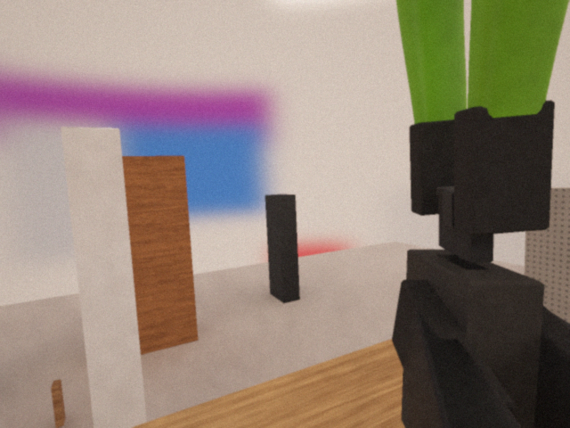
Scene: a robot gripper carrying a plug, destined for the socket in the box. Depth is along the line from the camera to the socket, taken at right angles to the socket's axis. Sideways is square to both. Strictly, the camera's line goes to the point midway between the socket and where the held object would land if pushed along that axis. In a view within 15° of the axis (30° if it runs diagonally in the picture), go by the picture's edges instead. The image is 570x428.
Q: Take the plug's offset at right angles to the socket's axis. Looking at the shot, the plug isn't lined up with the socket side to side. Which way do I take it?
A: Left
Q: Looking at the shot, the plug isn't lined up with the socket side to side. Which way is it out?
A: Right
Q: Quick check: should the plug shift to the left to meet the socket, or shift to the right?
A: It should shift to the left.
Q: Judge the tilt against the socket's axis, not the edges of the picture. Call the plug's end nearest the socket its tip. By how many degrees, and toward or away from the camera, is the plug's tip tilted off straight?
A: 6 degrees, away from the camera.
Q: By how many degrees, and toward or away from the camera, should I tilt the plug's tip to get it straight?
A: 6 degrees, toward the camera.
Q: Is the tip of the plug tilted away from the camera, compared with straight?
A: Yes
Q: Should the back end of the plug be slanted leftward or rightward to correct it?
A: It should be slanted rightward.
